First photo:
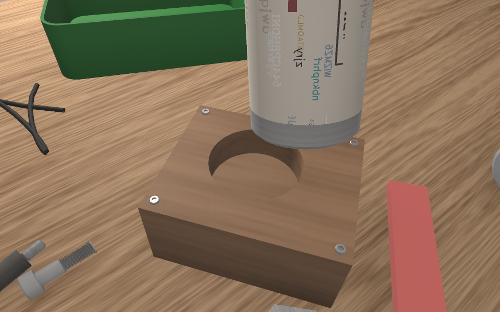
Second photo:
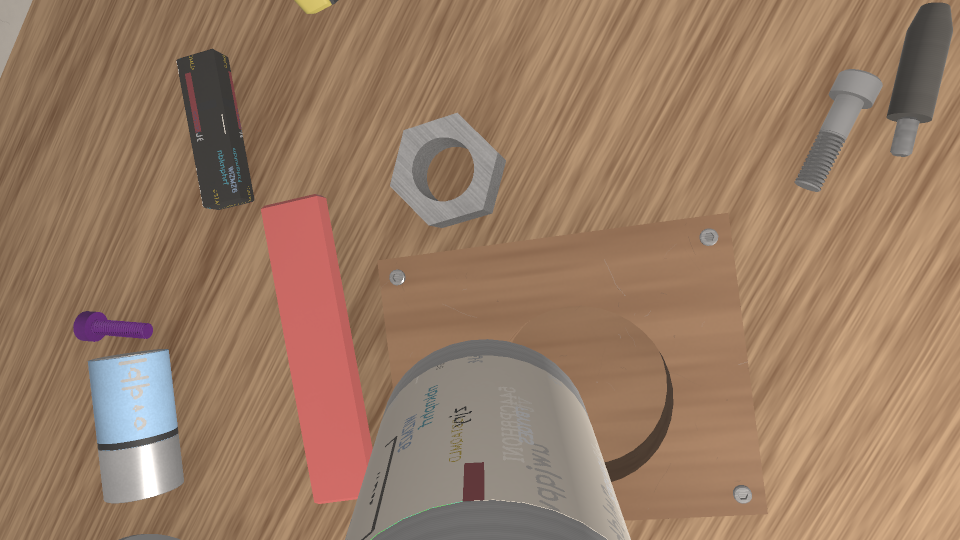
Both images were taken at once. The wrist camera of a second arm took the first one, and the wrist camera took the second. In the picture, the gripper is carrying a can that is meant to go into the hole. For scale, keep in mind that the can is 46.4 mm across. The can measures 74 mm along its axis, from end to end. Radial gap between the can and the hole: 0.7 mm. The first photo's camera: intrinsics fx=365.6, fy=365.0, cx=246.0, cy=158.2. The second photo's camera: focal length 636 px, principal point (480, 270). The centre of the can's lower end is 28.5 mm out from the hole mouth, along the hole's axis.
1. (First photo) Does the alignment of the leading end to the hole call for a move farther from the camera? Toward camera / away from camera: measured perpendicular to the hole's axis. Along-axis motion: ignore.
yes
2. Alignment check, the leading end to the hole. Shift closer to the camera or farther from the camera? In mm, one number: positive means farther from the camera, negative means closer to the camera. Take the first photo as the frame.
2.1
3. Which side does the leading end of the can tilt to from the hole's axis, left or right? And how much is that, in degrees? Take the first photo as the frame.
right, 7°
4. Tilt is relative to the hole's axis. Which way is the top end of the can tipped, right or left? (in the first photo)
It's tipped left.
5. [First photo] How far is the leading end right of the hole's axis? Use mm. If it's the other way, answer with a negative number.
20.1
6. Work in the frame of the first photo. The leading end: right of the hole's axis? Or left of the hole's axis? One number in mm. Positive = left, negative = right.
-20.1
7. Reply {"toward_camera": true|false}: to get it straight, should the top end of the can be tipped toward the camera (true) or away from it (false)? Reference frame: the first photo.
{"toward_camera": true}
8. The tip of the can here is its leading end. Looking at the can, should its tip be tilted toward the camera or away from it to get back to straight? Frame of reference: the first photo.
away
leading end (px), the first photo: (304, 126)
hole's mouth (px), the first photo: (256, 161)
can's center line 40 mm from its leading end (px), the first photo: (306, 31)
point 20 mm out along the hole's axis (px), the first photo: (258, 132)
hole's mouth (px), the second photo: (579, 395)
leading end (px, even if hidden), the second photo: (485, 431)
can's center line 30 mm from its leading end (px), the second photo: (486, 514)
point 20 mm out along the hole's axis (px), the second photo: (575, 413)
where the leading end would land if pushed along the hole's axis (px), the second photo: (505, 404)
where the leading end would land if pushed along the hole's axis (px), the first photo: (296, 169)
